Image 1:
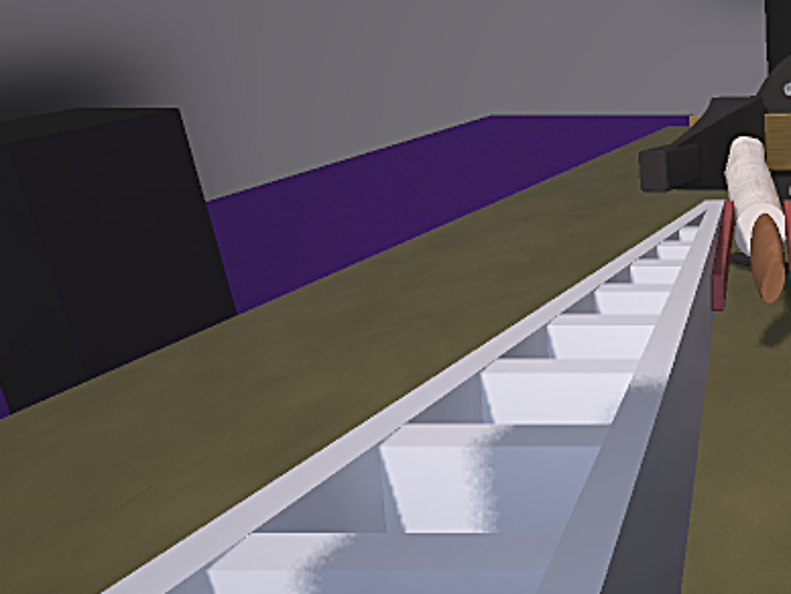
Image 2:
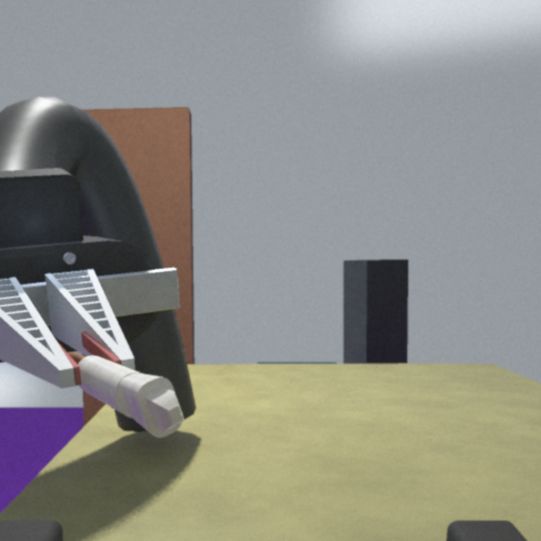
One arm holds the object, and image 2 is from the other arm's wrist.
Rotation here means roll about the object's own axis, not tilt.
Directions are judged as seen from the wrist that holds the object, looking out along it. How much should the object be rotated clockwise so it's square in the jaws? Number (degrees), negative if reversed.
-14.0
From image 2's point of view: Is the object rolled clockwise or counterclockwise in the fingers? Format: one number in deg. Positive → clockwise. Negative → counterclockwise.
-14.0
